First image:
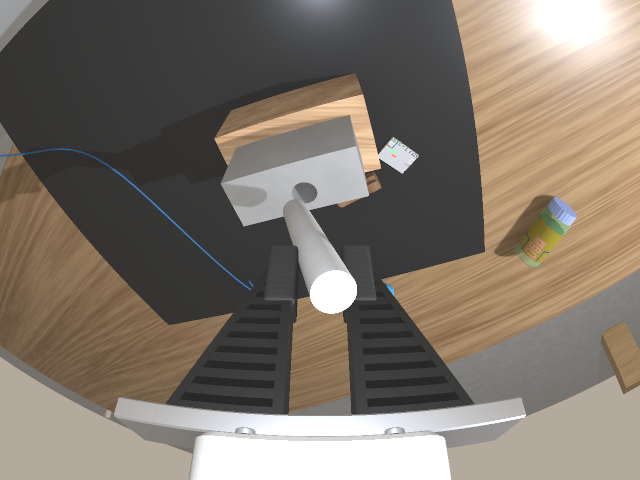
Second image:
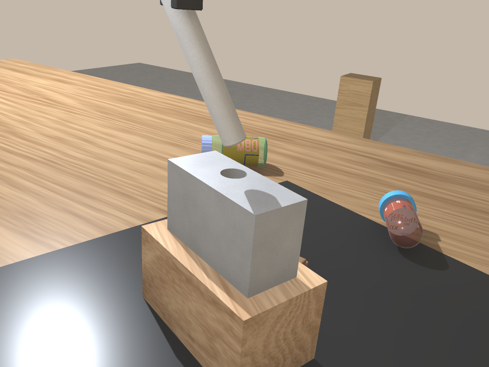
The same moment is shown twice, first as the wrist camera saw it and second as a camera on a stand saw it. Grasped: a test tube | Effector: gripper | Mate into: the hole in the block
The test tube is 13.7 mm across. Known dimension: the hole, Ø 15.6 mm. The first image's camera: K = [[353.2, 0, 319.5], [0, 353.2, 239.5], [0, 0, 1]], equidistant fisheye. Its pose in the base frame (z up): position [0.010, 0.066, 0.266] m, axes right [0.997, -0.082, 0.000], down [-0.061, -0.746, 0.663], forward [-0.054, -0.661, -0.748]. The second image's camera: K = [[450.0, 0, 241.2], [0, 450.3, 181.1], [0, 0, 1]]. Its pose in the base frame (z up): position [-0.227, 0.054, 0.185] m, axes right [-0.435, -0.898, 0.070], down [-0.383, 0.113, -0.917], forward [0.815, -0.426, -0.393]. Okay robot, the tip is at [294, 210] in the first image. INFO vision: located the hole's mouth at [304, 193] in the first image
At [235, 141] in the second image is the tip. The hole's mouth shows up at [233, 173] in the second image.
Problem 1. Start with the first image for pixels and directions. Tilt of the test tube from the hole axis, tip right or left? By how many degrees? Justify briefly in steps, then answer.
Tip at [294, 210]
50 mm back along its center line: [307, 236]
If it were straight, that would be at [289, 276]
The difference has a component of 15.1 px right
At about 2.27 px/mm, that's 15.1 / 2.27 = 6.7 mm
Its rear end leans asin(6.7 / 50) = 8° that way, so its tip points left
So: left, 8°
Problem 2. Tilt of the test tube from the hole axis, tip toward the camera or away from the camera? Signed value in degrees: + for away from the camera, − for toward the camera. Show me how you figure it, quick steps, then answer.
Tip at [294, 210]
50 mm back along its center line: [307, 236]
If it were straight, that would be at [289, 276]
The difference has a component of 33.4 px toward the camera
At about 1.62 px/mm, that's 33.4 / 1.62 = 20.6 mm
Its rear end leans asin(20.6 / 50) = 24° that way, so its tip points away from the camera
So: +24
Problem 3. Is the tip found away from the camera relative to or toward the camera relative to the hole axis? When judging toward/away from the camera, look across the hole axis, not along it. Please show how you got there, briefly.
The first image: tip at [294, 210], hole at [304, 193]
The second image: tip at [235, 141], hole at [233, 173]
Let g be the gap along the axis, d the offset away from the first image's camera, and s the offset to the right in the first image
s ≈ -4.8 mm
In the first image it looks 10.2 mm out along the axis: 0.56 g + 0.83 d + 0.02 s = 10.2
In the second image it looks 17.4 mm out along the axis: 0.93 g + 0.1 d + 0.36 s = 17.4
Solving: g = 20.7 mm, d = -1.6 mm
So: toward
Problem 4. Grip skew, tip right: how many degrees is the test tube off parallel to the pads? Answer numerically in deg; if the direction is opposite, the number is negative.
-10
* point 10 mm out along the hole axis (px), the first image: [303, 202]
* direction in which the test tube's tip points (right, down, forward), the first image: [-0.17, -0.30, 0.94]
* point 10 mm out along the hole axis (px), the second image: [234, 157]
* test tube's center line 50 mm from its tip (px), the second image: [198, 55]
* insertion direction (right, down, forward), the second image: [-0.07, 0.92, 0.39]
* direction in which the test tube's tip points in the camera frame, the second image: [0.37, 0.86, 0.35]
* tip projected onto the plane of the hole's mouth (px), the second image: [232, 176]
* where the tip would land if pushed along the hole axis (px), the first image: [296, 190]
